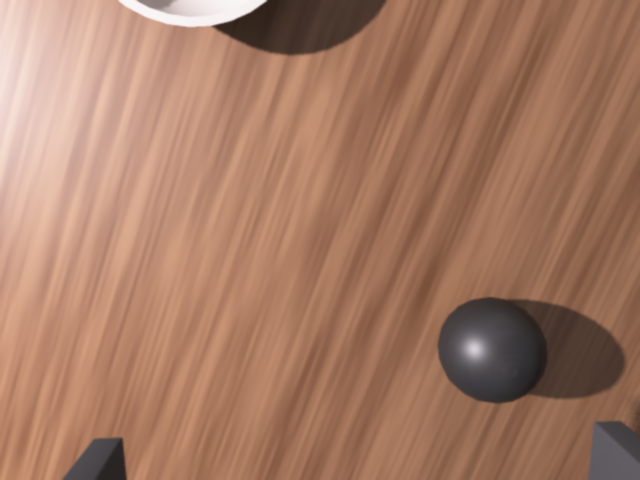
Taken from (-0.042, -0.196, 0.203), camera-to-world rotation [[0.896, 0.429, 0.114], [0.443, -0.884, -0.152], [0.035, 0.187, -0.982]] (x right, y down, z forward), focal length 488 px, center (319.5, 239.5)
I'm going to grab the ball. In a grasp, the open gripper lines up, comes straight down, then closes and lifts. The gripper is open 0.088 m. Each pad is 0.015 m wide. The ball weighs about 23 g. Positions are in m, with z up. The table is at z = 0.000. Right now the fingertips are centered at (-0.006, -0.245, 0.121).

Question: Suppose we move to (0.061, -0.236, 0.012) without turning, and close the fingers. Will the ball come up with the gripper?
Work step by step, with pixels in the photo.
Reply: Open fingertips: (377, 346) and (584, 340)
Their height above the table: 0.012 m
Way in: clear.
The fingers overlap it by 0.029 m from their tips.
Width at the pads: 0.041 m
Once gripped, the pads press on it head-on.
Weight: about 23 g
Center of mass: (490, 349), 0.001 m horizontally from the middle of where it's gripped
The pads can hold that.
Answer: Yes.

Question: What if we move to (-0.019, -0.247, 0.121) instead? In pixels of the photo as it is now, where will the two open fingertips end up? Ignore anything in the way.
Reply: (56, 459) and (527, 442)

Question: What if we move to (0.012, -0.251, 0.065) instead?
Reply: (237, 391) and (521, 382)
